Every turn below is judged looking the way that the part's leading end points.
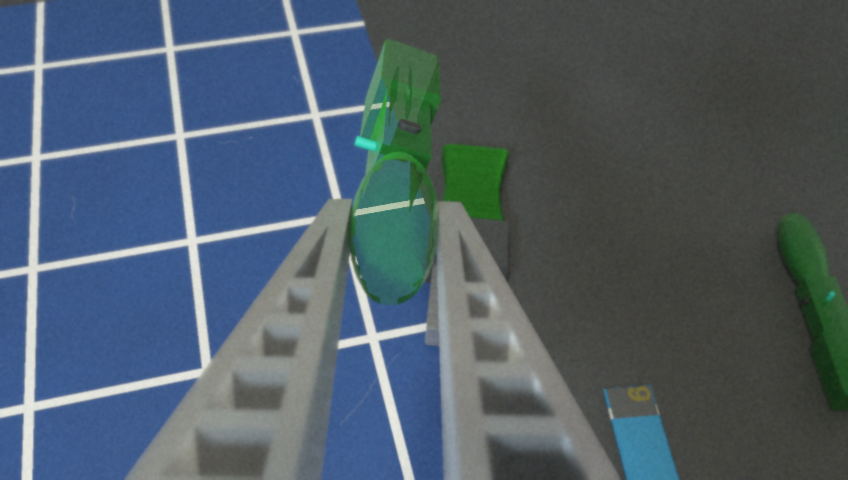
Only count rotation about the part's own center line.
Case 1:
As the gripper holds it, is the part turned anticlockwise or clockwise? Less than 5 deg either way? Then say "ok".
Clockwise
